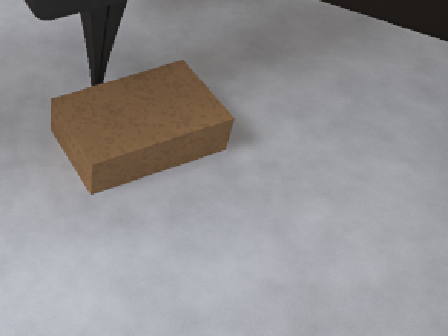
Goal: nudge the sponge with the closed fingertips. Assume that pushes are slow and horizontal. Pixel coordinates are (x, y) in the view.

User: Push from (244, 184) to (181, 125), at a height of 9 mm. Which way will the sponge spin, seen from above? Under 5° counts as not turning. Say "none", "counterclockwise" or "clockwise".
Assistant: counterclockwise
